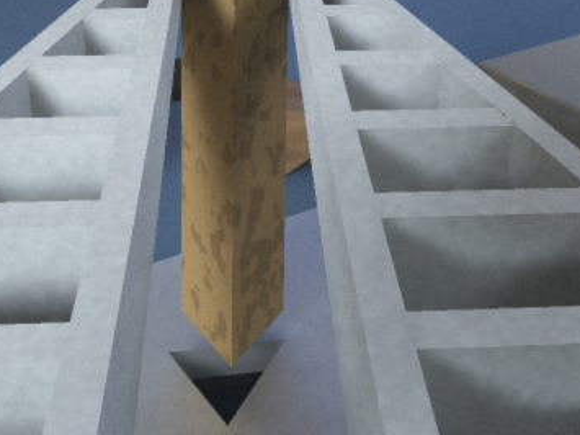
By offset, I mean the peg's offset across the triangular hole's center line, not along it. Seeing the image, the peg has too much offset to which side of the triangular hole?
The right

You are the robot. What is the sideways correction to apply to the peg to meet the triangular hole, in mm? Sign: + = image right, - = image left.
-1.3 mm

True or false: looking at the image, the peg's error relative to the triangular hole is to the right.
True

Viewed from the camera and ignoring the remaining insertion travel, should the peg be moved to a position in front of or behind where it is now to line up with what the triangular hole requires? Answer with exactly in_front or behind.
in_front

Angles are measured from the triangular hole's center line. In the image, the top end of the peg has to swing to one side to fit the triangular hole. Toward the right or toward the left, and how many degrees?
Toward the left, 6°

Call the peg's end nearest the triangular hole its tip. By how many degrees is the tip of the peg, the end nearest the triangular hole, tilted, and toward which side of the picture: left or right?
6° to the left

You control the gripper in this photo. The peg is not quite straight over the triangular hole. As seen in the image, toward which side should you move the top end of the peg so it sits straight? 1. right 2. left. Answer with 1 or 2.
2

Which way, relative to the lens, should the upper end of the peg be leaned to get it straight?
Toward the lens
